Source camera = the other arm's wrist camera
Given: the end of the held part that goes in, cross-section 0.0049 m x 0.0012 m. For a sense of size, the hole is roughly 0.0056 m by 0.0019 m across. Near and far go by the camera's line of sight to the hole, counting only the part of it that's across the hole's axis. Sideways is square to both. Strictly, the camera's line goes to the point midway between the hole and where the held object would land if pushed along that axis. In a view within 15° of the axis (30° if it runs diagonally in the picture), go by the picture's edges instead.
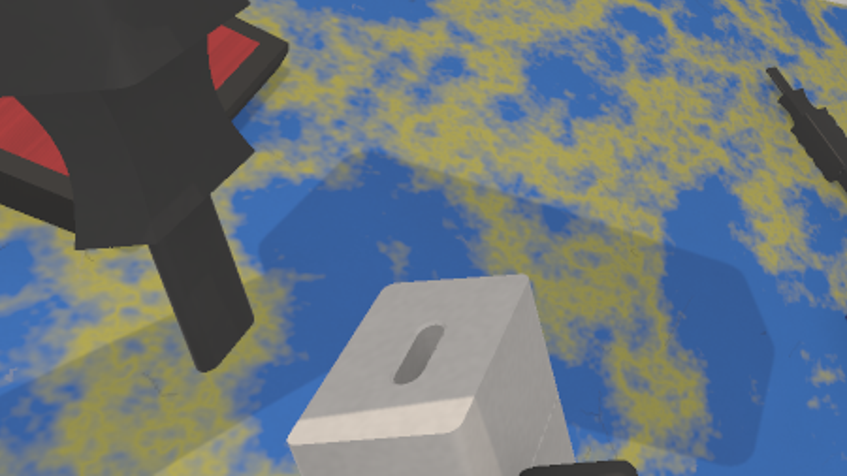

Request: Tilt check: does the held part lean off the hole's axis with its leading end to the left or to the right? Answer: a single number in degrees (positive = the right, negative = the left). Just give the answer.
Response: -1
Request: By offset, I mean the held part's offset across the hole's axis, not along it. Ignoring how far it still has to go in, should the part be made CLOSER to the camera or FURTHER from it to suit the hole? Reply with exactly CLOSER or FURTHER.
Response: FURTHER
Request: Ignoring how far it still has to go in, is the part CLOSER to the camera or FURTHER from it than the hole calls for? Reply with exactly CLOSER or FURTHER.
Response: CLOSER
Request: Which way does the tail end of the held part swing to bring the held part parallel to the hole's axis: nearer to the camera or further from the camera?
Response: Nearer
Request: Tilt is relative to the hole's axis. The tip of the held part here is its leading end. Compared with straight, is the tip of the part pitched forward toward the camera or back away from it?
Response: The tip is pitched forward toward the camera.
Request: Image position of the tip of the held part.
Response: (227, 344)
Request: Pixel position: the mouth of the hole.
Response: (418, 351)
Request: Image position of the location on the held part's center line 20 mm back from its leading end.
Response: (121, 62)
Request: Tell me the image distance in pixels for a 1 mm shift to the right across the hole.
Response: 16.5
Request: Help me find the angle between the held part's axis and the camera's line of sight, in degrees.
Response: 58 deg
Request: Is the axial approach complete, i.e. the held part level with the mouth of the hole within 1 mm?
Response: No
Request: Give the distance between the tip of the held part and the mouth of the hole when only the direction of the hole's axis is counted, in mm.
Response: 7.8 mm
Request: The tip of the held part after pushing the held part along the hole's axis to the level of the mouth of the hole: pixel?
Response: (264, 434)
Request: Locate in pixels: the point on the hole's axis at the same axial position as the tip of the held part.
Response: (391, 265)
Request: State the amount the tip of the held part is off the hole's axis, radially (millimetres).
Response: 9.7 mm
